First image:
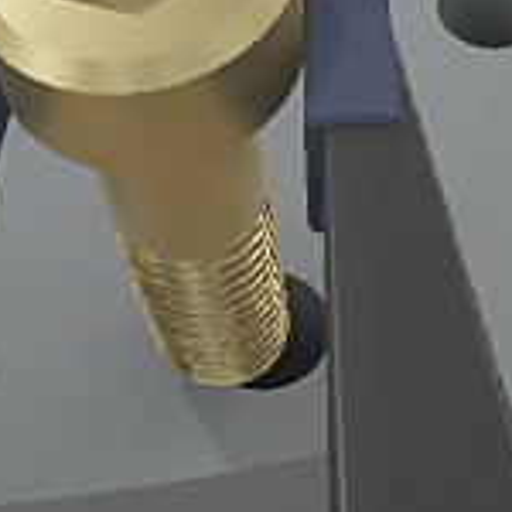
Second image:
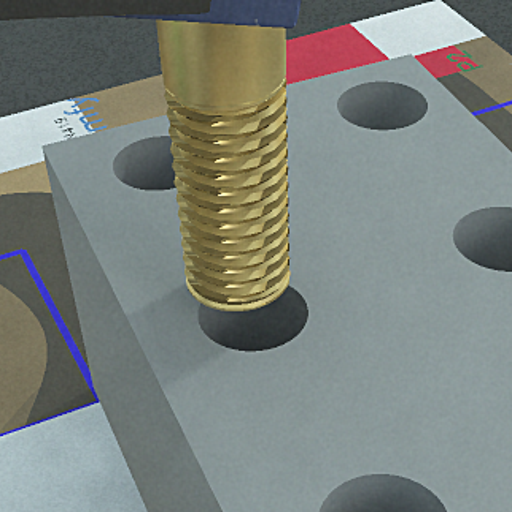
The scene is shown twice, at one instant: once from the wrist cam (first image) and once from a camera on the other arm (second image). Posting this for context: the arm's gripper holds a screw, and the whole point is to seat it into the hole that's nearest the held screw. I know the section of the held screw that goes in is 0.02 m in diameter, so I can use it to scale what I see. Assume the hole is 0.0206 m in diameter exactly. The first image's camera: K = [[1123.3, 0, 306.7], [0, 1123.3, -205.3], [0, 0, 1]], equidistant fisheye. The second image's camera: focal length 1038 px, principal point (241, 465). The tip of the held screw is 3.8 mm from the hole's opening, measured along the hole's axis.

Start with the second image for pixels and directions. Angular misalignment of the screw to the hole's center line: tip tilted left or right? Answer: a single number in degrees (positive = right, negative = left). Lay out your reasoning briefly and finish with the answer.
Tip at (237, 279)
30 mm back along its center line: (228, 136)
If it were straight, that would be at (230, 138)
The difference has a component of 1.6 px left
At about 6.08 px/mm, that's 1.6 / 6.08 = 0.3 mm
Its rear end leans asin(0.3 / 30) = 1° that way, so its tip points right
Answer: 1
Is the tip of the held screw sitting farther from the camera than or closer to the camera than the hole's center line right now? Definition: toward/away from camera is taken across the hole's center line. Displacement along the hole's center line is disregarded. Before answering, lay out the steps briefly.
The second image: tip at (237, 279), hole at (252, 313)
The first image: tip at (223, 328), hole at (262, 328)
Let g be the gap along the axis, d the offset away from the second image's camera, and s the offset to the right in the second image
s ≈ -2.5 mm
In the second image it looks 6.3 mm out along the axis: 0.75 g + 0.66 d + 0.01 s = 6.3
In the first image it looks -5.7 mm across the axis (right is positive): -0.96 d + 0.29 s = -5.7
Solving: g = 3.9 mm, d = 5.2 mm
Answer: Farther
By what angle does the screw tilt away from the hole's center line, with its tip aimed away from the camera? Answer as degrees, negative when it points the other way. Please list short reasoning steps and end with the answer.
If it were straight, the screw would be seen about 50° from end-on
It's seen about 51° from end-on
Its rear end leans 51 - 50 = 1° farther from the camera, so its tip points closer to the camera
Answer: -1
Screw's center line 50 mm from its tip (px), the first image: (175, 146)
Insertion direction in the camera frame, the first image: [0.03, 0.78, 0.62]
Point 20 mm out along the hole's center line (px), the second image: (249, 225)
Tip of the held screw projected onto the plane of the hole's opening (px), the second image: (238, 295)
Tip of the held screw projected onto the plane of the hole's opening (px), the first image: (225, 338)
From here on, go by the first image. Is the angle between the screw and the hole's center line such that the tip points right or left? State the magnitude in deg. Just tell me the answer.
Right, 1°
